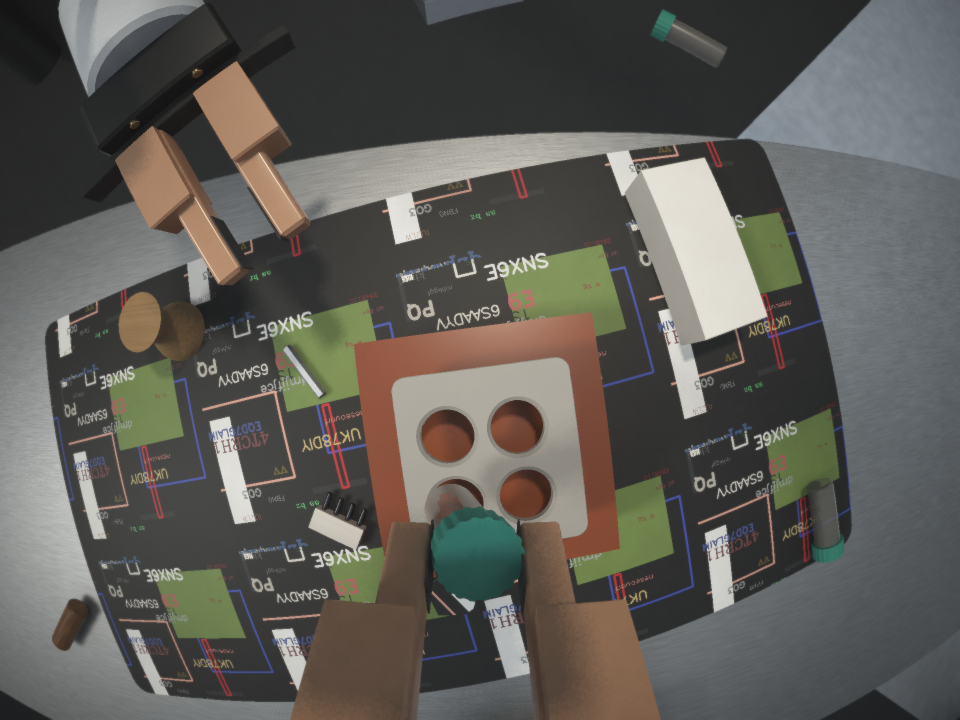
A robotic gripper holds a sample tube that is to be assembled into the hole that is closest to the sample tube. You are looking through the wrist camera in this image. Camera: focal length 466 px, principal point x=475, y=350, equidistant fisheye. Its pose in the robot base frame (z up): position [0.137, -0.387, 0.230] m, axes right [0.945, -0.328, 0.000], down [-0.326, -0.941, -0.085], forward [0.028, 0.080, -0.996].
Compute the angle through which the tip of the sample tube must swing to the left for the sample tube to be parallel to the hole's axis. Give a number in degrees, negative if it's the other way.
-11
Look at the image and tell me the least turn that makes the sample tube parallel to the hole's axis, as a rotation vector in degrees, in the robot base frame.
[-4, -10, 0]
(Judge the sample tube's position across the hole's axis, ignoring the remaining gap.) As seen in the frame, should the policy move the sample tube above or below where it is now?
Below
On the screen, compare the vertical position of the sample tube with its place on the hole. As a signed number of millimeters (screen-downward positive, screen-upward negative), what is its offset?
-4.1 mm
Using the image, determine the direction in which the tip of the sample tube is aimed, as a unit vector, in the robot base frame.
[-0.18, 0.06, -0.98]
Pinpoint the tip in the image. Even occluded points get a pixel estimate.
x=450, y=508
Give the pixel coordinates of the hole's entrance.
x=456, y=505
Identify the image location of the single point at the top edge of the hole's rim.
x=456, y=479
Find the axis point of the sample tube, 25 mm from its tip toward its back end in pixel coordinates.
x=460, y=525
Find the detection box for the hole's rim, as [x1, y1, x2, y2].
[429, 479, 483, 531]
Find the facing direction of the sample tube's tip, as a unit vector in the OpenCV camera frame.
[-0.19, 0.08, 0.98]
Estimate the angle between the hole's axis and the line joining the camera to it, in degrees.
14
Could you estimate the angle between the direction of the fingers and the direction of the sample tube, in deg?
28
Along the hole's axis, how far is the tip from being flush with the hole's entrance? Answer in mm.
Can't tell exactly from nearly end-on: about 16 to 39 mm. A side view would settle it.
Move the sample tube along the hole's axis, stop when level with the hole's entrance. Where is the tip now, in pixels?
x=452, y=496
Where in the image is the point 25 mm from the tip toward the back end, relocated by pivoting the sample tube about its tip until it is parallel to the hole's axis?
x=446, y=525
